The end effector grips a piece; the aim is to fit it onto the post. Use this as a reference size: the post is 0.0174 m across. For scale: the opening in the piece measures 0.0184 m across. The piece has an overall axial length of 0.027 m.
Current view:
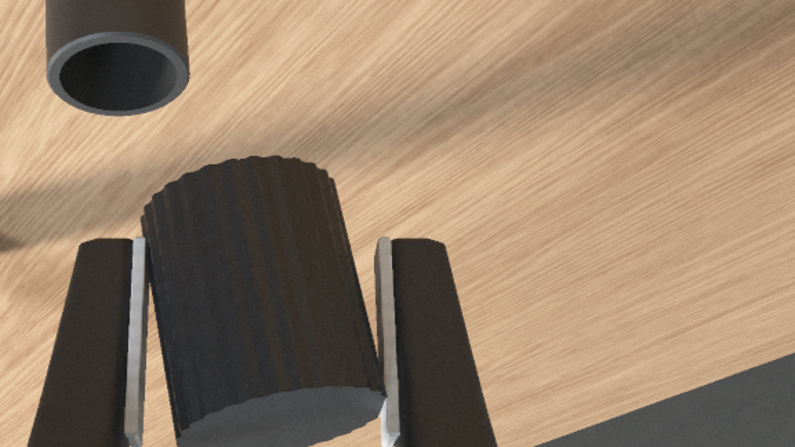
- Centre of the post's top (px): (118, 78)
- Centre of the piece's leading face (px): (239, 209)
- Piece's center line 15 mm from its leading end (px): (263, 326)
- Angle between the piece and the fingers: 10.8°
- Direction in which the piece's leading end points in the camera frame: [-0.19, -0.91, 0.38]
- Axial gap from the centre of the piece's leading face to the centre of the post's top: 18.7 mm
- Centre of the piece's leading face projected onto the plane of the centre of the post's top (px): (226, 74)
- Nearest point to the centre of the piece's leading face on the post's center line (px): (125, 214)
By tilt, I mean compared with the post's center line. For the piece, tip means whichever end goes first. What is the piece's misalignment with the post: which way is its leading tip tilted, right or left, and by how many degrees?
Left, 5.6 degrees
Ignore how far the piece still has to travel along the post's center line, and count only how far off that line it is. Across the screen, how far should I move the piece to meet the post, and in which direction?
13.2 mm to the left
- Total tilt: 5.6°
